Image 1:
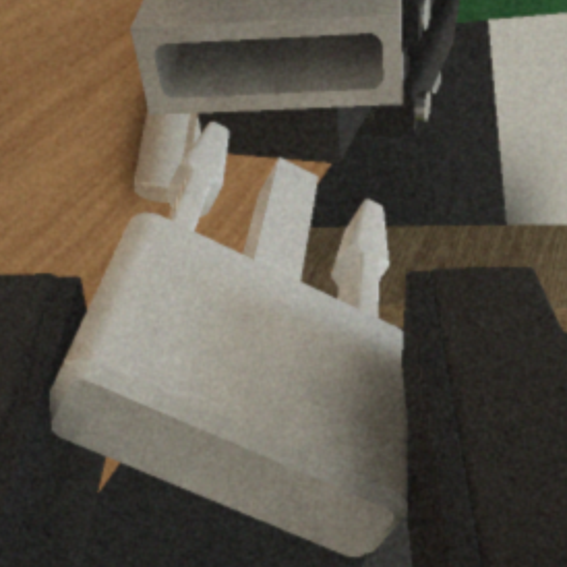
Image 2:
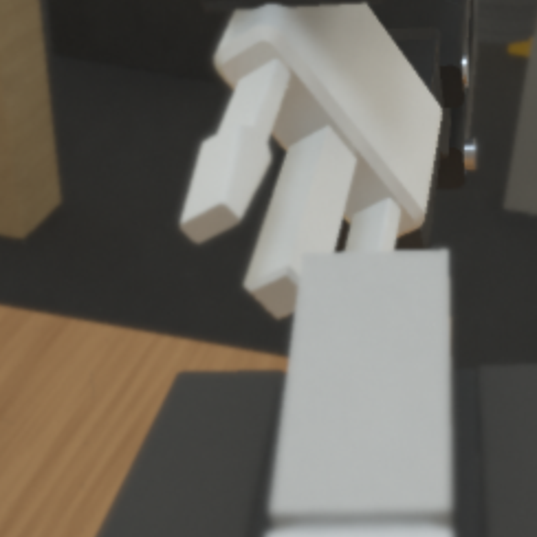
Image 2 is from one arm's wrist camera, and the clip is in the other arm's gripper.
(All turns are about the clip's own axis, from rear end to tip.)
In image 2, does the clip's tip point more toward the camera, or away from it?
toward

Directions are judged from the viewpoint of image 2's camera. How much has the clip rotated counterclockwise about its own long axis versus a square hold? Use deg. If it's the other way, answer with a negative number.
28

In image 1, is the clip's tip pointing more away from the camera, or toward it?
away
